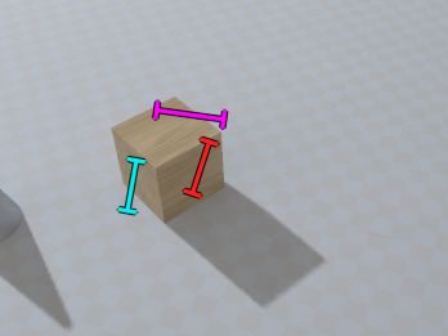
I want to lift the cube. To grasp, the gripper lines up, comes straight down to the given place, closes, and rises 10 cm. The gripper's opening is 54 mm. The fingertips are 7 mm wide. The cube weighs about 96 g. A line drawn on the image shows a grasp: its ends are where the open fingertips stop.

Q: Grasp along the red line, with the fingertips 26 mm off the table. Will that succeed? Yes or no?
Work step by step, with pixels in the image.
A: Open fingertips: [192, 193] and [209, 141]
Way in: clear.
The fingers overlap it by 28 mm from their tips.
They meet a corner or a slope.
That's too steep for friction to hold.
Answer: No
